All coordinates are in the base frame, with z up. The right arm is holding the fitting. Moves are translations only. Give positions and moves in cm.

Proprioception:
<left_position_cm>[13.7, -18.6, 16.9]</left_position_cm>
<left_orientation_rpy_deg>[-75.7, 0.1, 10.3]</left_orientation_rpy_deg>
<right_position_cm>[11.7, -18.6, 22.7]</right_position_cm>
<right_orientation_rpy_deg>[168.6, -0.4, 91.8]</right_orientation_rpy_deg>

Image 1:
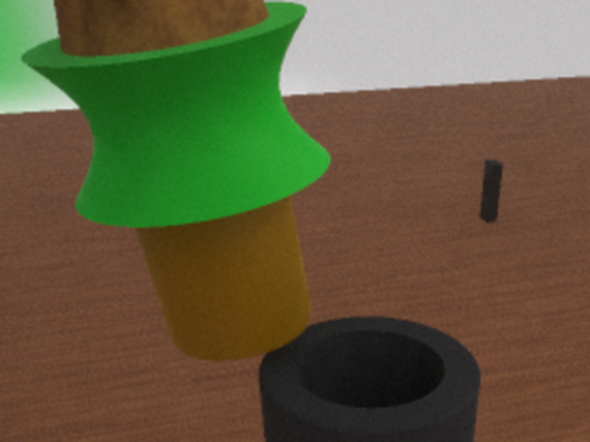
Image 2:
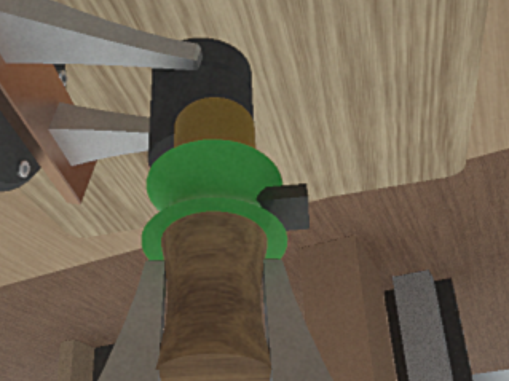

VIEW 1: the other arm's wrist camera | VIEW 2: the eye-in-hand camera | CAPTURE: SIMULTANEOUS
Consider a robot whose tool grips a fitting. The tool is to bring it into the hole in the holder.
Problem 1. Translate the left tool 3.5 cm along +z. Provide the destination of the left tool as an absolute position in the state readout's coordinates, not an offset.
[13.7, -18.6, 20.4]
